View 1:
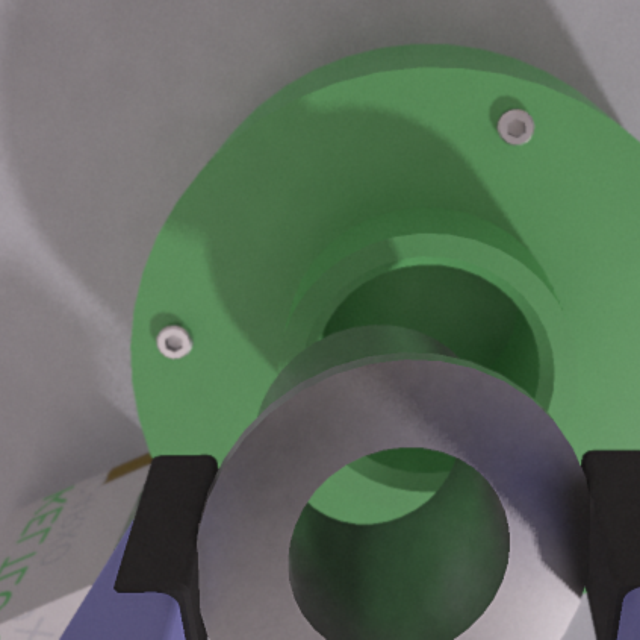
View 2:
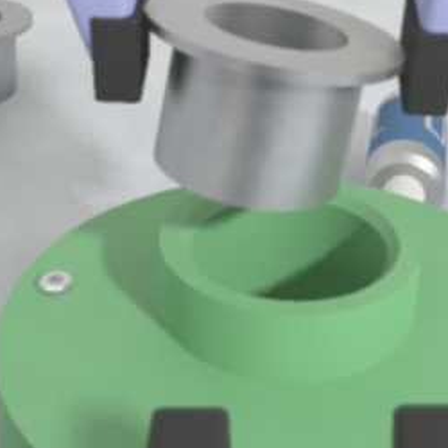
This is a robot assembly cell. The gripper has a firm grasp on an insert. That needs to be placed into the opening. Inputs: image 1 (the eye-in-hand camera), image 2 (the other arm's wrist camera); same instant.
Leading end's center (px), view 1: (372, 439)
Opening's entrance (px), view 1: (427, 377)
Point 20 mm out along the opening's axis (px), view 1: (433, 450)
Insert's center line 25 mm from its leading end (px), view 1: (399, 549)
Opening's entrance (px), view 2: (290, 236)
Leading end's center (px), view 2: (247, 165)
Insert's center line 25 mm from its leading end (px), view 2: (275, 30)
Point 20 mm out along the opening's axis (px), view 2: (296, 136)
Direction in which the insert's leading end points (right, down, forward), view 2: [-0.20, 0.95, 0.23]
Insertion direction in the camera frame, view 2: [-0.06, 0.95, 0.30]
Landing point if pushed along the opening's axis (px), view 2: (244, 239)
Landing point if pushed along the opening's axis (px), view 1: (375, 387)
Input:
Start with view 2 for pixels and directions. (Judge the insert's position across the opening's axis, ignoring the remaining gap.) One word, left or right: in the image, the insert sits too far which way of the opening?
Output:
left
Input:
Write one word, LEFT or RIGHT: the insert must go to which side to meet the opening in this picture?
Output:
RIGHT
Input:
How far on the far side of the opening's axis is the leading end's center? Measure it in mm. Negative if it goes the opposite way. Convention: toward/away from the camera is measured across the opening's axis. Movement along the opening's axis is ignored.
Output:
-1.7
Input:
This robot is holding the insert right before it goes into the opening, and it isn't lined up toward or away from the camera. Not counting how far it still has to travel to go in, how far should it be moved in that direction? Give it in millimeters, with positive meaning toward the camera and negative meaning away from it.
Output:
-1.7 mm
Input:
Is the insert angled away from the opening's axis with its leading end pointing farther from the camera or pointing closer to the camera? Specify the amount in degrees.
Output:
Closer, 4°
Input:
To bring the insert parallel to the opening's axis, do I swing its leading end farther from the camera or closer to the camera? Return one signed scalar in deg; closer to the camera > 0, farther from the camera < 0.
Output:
-4
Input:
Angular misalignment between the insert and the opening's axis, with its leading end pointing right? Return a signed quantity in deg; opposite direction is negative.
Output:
-8
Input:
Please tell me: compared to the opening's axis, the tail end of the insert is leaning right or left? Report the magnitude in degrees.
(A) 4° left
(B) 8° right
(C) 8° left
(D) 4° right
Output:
B
